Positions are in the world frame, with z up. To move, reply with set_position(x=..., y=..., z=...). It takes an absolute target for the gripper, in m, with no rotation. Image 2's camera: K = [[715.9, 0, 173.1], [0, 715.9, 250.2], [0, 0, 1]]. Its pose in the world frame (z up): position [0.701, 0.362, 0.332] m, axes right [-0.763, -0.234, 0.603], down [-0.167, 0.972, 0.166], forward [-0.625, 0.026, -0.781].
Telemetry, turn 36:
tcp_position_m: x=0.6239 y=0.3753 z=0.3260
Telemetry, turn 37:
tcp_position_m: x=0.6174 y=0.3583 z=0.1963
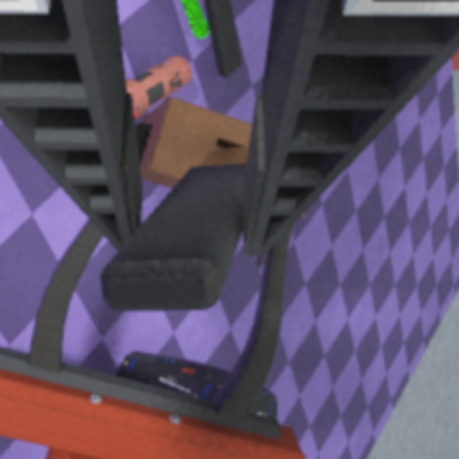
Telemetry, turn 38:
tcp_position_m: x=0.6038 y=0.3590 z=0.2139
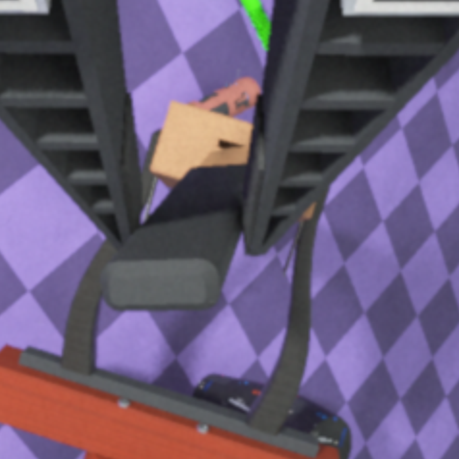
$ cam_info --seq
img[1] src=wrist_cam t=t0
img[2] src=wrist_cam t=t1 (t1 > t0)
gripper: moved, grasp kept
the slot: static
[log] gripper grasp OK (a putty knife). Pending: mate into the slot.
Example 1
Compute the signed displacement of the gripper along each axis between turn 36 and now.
x=-0.0201 y=-0.0163 z=-0.1121
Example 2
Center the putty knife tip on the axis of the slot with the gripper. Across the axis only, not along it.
set_position(x=0.6024, y=0.3591, z=0.2152)
